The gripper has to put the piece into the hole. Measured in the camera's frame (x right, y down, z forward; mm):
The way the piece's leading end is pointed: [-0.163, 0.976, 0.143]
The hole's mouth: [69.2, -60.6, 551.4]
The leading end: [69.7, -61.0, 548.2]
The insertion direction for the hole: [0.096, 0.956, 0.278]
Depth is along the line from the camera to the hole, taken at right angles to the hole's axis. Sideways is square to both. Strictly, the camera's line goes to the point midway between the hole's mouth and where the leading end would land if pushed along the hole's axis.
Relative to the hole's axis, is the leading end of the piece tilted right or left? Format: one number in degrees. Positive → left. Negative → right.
+14

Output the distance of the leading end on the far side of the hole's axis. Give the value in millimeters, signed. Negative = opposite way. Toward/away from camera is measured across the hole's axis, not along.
-3

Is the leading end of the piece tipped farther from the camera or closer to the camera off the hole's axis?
closer

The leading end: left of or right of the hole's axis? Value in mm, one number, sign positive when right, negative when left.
+1
